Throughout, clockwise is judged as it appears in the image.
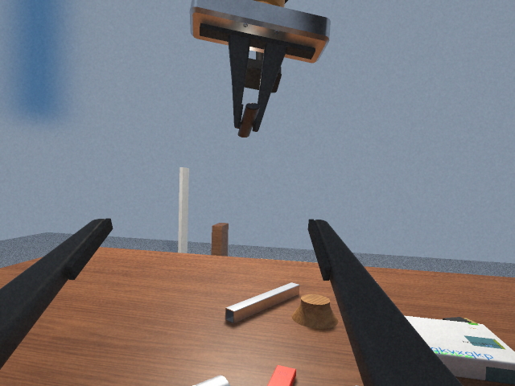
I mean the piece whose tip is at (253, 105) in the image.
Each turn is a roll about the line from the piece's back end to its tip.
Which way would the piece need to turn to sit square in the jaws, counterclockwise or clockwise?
clockwise
